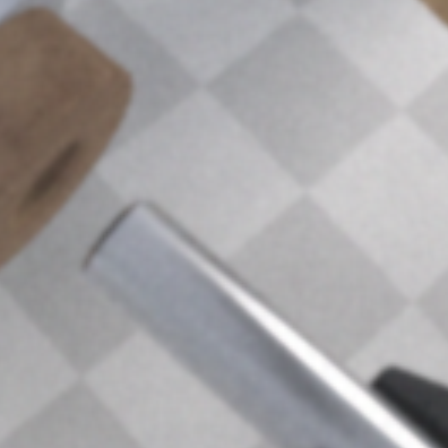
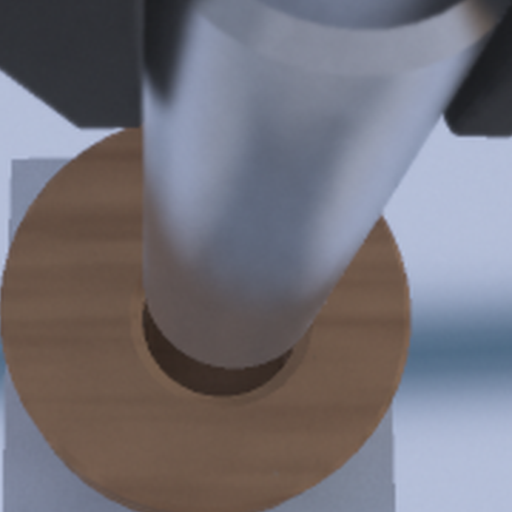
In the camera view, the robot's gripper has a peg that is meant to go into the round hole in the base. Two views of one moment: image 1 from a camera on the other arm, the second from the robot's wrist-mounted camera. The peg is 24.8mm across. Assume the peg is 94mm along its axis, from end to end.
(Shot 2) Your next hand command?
It's lined up and straight, so slide it straight in.
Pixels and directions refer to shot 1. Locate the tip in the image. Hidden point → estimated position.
(111, 234)
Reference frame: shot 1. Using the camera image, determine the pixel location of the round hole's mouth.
(50, 183)
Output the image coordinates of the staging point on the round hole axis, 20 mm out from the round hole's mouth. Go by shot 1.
(114, 237)
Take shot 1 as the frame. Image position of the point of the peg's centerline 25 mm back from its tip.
(191, 303)
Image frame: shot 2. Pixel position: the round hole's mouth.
(221, 316)
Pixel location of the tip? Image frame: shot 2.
(231, 284)
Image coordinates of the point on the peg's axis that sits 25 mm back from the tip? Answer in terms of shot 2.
(247, 229)
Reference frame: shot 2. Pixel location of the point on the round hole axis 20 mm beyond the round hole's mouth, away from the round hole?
(231, 282)
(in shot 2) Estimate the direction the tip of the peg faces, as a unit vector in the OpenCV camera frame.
[0.00, 0.17, 0.99]
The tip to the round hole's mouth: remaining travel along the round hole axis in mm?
19 mm
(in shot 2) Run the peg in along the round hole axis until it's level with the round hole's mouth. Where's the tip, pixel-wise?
(222, 316)
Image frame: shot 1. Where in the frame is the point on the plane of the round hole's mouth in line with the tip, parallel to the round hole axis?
(51, 183)
